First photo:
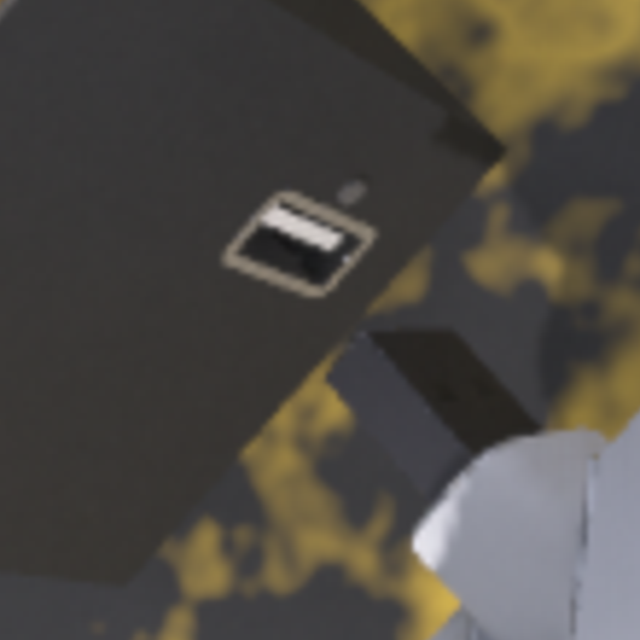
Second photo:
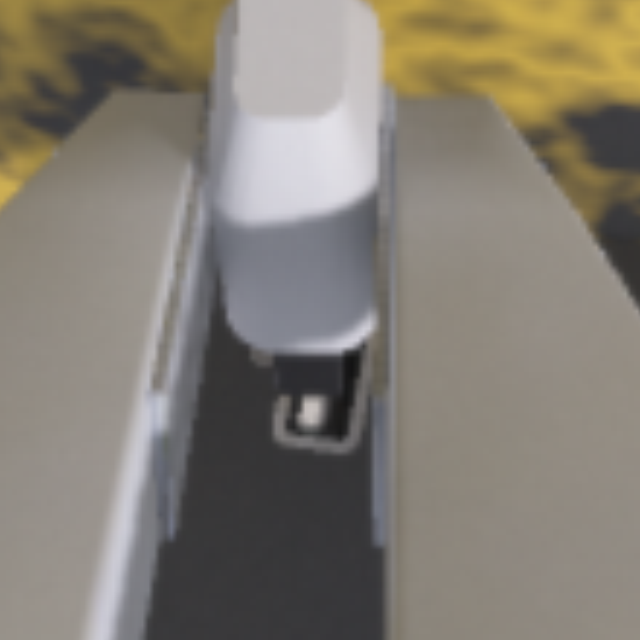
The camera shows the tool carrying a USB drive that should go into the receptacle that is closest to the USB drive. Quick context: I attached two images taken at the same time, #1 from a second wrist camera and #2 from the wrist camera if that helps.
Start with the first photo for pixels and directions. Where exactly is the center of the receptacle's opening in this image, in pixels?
[301, 246]
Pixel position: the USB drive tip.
[388, 350]
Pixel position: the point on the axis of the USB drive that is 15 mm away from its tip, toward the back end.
[533, 516]
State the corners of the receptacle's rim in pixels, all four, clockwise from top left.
[279, 199], [366, 239], [322, 288], [232, 253]
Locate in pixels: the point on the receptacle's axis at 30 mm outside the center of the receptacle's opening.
[581, 550]
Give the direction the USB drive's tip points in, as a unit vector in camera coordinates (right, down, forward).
[-0.68, -0.66, 0.32]
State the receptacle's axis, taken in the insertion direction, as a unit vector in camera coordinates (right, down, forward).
[-0.68, -0.60, 0.41]
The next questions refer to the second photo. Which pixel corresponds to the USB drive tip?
[312, 325]
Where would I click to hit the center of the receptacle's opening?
[329, 364]
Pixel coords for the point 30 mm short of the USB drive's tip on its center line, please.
[294, 90]
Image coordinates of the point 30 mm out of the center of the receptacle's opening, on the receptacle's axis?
[284, 193]
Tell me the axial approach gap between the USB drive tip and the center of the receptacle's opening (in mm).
11 mm
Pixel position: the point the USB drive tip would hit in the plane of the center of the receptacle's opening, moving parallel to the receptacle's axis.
[327, 380]
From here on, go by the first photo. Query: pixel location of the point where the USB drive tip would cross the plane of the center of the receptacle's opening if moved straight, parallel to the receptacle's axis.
[291, 242]
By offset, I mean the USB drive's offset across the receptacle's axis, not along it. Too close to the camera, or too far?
Too close.
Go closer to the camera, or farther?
Farther.
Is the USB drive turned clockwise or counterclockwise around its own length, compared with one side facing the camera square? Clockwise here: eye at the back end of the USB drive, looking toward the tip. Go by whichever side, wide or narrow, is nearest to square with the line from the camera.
counterclockwise
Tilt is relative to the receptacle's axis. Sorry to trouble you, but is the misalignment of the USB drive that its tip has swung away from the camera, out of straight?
No
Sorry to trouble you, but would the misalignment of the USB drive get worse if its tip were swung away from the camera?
No
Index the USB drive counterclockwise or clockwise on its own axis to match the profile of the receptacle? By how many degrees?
clockwise, 10°
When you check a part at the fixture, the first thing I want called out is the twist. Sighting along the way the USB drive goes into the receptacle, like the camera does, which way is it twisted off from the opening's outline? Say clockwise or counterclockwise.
counterclockwise
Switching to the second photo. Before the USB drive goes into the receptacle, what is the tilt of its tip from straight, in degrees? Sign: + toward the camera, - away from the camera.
+4°
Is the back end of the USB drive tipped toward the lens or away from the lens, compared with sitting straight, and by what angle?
Away from the lens, 4°
